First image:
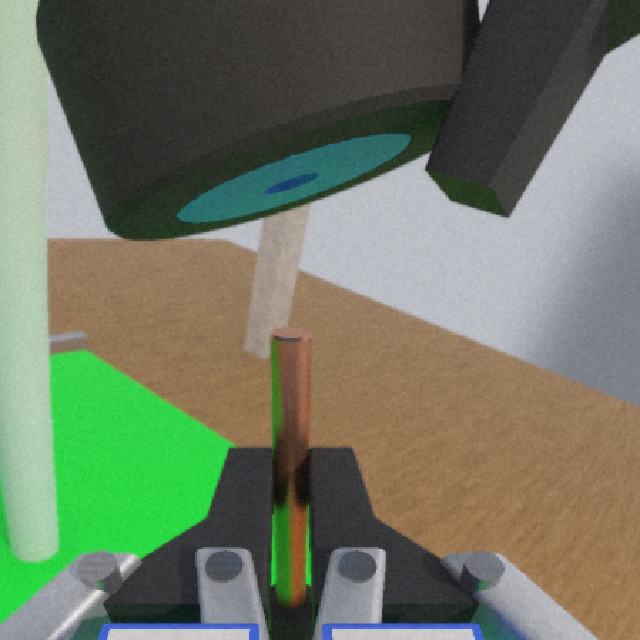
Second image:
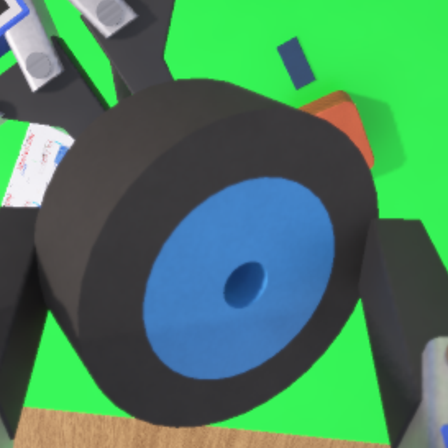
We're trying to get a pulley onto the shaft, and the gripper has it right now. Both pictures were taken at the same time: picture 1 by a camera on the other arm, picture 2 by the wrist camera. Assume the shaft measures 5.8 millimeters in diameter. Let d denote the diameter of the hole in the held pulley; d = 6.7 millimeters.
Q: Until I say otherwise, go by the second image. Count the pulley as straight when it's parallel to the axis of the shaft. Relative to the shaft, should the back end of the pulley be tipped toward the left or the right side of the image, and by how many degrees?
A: Toward the left side, 19 degrees
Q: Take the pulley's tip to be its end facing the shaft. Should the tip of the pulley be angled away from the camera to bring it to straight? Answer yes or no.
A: yes
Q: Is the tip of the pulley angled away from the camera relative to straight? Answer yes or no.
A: no
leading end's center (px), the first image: (291, 184)
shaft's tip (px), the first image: (290, 332)
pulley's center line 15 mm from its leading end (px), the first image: (253, 28)
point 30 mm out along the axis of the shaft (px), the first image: (290, 41)
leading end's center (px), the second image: (181, 232)
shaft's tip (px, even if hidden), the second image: (168, 191)
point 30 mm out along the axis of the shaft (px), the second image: (195, 271)
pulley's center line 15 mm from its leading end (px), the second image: (235, 277)
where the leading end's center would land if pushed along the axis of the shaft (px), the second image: (168, 191)
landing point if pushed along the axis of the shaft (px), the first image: (291, 332)
